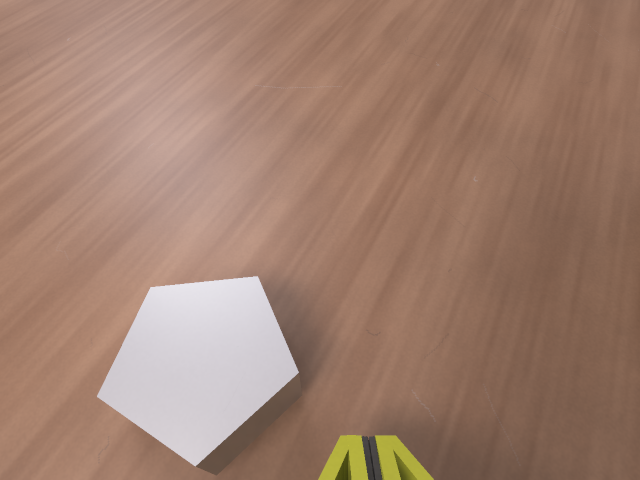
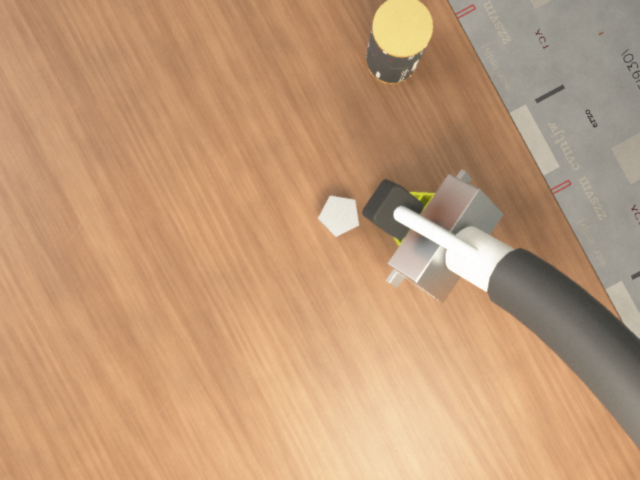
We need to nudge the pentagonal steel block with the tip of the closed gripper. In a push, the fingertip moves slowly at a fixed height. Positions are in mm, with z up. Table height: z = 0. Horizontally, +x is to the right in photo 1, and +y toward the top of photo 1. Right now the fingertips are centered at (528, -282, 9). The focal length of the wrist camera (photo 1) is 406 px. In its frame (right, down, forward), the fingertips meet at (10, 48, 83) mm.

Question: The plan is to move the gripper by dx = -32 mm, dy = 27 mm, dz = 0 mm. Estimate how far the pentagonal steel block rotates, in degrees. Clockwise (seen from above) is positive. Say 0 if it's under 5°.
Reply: -32
